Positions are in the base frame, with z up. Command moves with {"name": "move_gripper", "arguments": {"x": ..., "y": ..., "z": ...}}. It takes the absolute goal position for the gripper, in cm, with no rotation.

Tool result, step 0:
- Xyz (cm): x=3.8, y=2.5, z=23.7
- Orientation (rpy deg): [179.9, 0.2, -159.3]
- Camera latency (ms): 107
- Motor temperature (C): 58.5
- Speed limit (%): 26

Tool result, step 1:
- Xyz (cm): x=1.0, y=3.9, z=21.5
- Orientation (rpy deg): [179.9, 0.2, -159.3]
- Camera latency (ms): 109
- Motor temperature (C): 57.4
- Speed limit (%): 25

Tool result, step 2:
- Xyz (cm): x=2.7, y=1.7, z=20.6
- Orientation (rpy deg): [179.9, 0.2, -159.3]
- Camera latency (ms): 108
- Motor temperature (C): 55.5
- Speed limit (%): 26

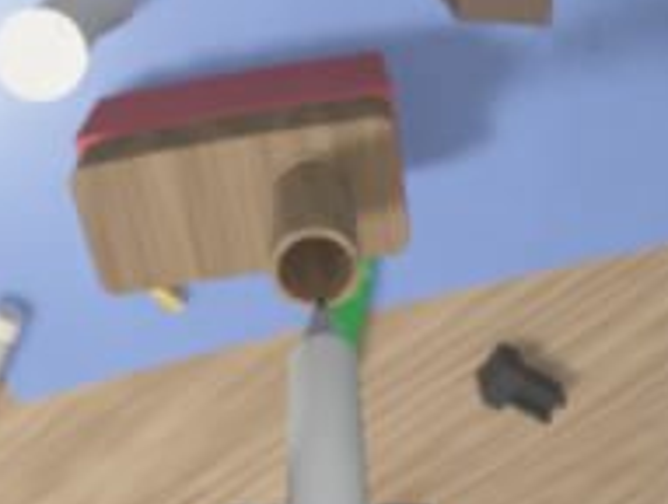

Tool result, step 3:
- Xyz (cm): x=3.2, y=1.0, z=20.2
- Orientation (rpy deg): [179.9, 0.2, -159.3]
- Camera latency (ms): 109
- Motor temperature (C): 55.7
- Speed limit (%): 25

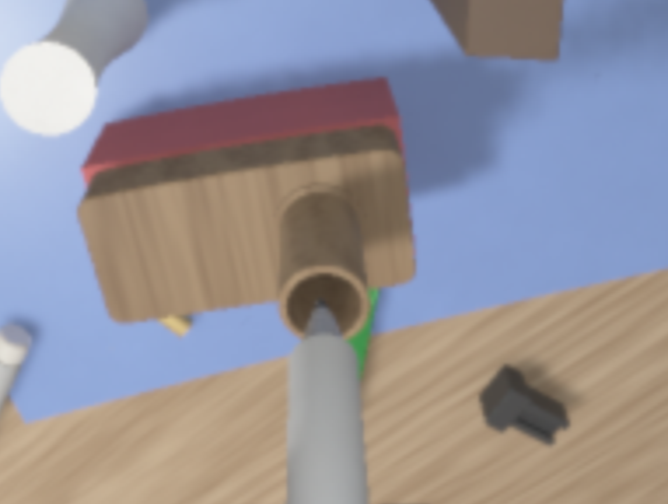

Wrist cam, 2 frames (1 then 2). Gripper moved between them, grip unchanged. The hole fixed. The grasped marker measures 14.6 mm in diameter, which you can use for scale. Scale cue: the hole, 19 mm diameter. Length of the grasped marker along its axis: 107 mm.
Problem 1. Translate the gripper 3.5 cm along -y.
{"name": "move_gripper", "arguments": {"x": 3.2, "y": -2.5, "z": 20.2}}
